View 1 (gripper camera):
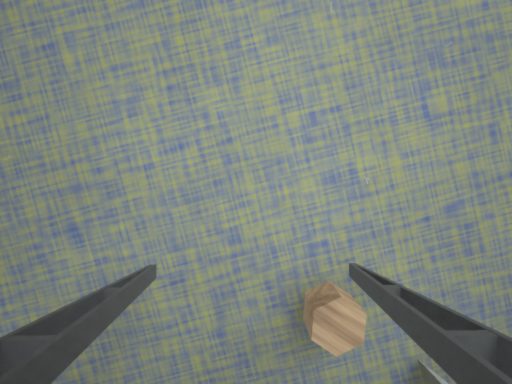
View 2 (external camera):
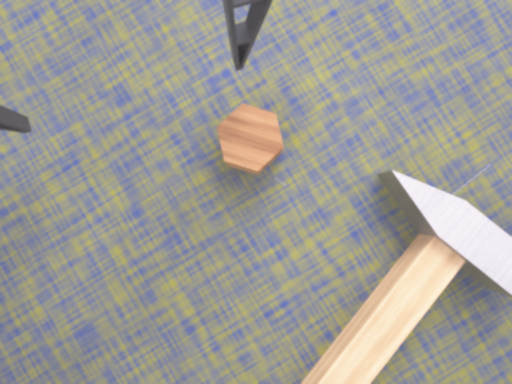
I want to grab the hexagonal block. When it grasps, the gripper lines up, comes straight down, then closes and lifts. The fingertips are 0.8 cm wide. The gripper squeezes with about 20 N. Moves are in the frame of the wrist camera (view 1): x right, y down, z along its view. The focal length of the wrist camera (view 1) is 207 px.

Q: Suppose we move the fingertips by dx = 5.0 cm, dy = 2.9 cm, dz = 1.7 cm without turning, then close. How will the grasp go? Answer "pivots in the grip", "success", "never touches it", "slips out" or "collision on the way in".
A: success

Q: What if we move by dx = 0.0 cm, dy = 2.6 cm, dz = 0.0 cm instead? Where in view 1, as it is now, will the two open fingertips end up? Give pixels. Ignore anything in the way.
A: (156, 318) and (349, 315)

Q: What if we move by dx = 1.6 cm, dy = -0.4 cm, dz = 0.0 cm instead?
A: (185, 262) and (377, 261)

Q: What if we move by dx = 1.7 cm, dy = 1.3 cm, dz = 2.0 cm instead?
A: (197, 279) and (361, 278)

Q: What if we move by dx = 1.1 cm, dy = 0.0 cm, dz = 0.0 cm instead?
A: (177, 270) and (369, 269)
